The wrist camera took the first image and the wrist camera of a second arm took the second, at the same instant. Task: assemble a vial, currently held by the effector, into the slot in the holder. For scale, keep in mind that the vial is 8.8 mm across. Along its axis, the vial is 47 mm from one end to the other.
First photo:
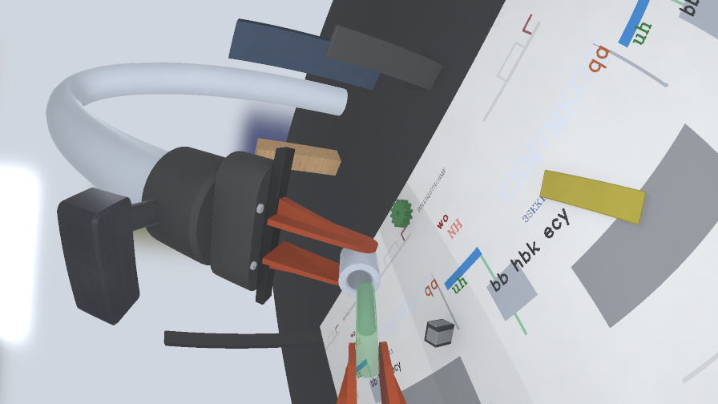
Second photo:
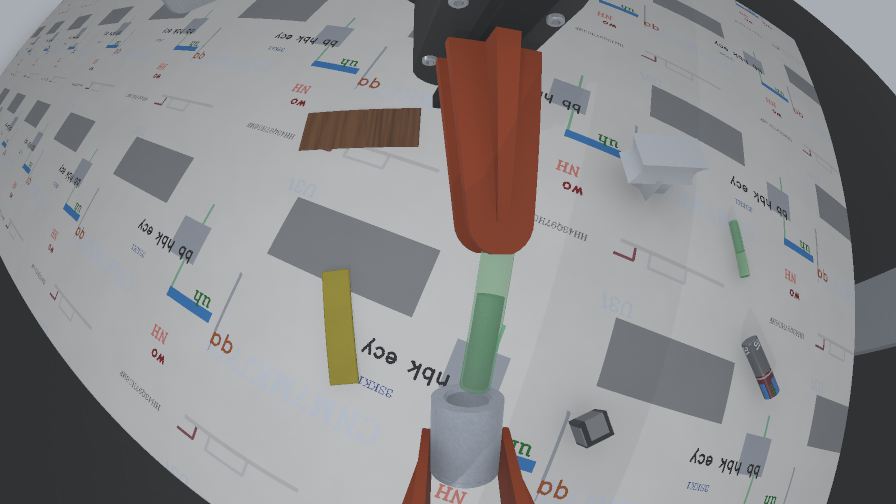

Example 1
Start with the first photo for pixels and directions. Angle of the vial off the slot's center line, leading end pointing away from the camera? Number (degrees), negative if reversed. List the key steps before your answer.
Leading end at [365, 287]
30 mm back along its center line: [366, 337]
If it were straight, that would be at [368, 330]
The difference has a component of 6.8 px away from the camera
At about 1.79 px/mm, that's 6.8 / 1.79 = 3.8 mm
Its tail end leans asin(3.8 / 30) = 7° that way, so its leading end points toward the camera
So: -7
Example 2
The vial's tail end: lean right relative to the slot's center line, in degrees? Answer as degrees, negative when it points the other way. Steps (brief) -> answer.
Leading end at [365, 287]
30 mm back along its center line: [366, 337]
If it were straight, that would be at [368, 330]
The difference has a component of 2.4 px left
At about 2.56 px/mm, that's 2.4 / 2.56 = 0.9 mm
Its tail end leans asin(0.9 / 30) = 2° that way, so its leading end points right
So: -2
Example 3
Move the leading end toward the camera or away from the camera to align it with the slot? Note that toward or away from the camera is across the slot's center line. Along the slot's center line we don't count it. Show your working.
The first photo: leading end at [365, 287], slot at [359, 281]
The second photo: leading end at [474, 388], slot at [467, 397]
Let g be the gap along the axis, d the offset away from the first photo's camera, and s the offset to the right in the first photo
s ≈ 2.5 mm
In the first photo it looks 3.0 mm out along the axis: 0.56 g + 0.83 d - 0.01 s = 3.0
In the second photo it looks 2.5 mm out along the axis: 0.91 g + 0.15 d + 0.38 s = 2.5
Solving: g = 1.2 mm, d = 2.8 mm
So: toward
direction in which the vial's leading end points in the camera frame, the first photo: [0.00, -0.45, 0.89]
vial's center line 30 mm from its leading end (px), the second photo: [493, 282]
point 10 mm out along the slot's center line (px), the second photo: [469, 362]
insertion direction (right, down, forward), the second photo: [-0.02, 1.00, 0.04]
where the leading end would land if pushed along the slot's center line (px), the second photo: [474, 392]
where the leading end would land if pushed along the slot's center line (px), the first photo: [365, 286]
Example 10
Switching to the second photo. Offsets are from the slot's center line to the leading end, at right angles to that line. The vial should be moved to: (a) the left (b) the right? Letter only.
a
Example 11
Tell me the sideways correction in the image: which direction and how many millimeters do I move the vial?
Left, 1.7 mm
